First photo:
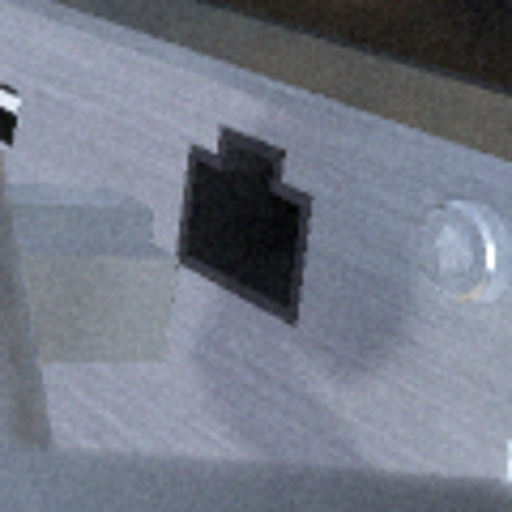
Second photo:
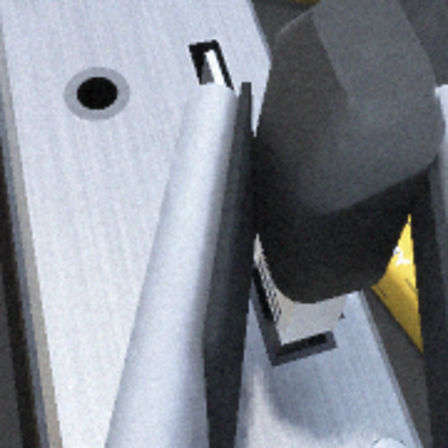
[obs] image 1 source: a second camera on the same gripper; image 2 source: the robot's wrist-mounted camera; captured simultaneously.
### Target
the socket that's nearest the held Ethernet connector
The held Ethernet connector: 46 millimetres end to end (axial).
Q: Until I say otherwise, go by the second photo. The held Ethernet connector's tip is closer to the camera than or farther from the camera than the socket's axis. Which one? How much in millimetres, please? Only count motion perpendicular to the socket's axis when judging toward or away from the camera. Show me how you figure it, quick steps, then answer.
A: The second photo: tip at (292,290), socket at (287,304)
The first photo: tip at (124,279), socket at (240,230)
Let g be the gap along the axis, d the offset away from the second photo's camera, and s the offset to the right in the second photo
s ≈ 0.1 mm
In the second photo it looks 1.7 mm out along the axis: 0.46 g + 0.89 d = 1.7
In the first photo it looks 7.7 mm out along the axis: 0.79 g + 0.38 d - 0.48 s = 7.7
Solving: g = 11.8 mm, d = -4.2 mm
Answer: 4.2 mm closer
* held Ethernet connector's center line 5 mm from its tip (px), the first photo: (60,278)
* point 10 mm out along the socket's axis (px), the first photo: (122,227)
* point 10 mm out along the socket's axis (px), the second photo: (299,265)
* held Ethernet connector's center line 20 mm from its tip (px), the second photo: (321,199)
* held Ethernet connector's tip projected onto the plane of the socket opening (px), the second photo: (278,335)
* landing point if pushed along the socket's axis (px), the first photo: (267,281)
